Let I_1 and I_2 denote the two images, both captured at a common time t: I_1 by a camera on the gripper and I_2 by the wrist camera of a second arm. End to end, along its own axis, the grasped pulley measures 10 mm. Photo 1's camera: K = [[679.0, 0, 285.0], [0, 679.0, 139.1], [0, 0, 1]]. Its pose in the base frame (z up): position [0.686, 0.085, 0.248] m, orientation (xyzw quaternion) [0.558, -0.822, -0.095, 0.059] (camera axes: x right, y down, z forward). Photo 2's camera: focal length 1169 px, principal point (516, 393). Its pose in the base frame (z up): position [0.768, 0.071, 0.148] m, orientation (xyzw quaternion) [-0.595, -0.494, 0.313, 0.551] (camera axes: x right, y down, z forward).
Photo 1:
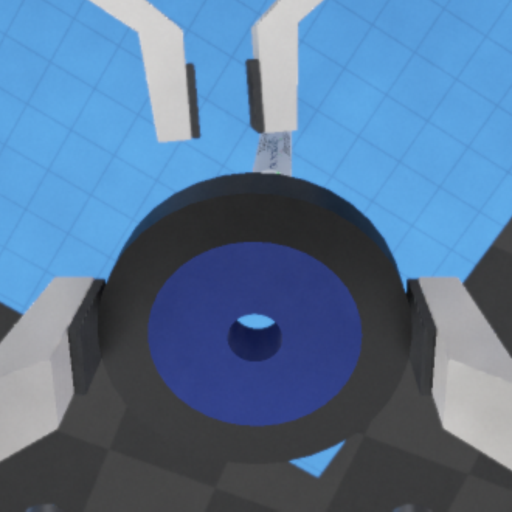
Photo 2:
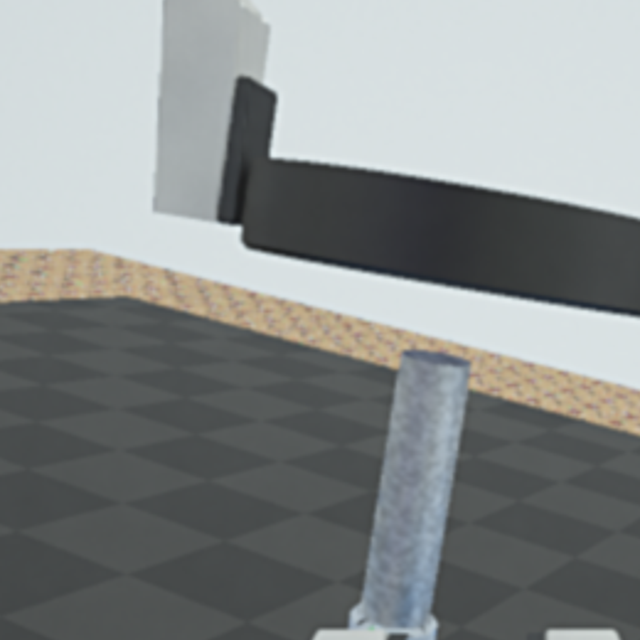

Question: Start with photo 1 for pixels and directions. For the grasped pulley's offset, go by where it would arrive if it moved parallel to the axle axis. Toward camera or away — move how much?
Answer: 10.6 mm toward the camera.

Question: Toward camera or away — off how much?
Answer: 10.6 mm away from the camera.

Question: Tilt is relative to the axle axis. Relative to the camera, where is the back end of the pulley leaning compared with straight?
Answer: Away from the camera

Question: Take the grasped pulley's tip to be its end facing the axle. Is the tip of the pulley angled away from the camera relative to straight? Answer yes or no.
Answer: no
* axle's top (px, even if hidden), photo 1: (265, 238)
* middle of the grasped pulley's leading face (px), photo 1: (257, 306)
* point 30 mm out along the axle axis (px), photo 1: (257, 311)
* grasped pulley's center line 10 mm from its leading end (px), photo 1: (254, 337)
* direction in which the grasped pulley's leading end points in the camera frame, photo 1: [0.00, -0.31, 0.95]
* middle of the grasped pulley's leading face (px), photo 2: (467, 285)
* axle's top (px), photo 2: (436, 357)
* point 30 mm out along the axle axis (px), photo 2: (481, 87)
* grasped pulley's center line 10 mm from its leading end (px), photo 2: (481, 202)
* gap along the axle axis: 7.4 mm
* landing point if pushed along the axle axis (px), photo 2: (457, 345)
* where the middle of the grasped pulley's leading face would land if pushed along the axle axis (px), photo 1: (259, 288)
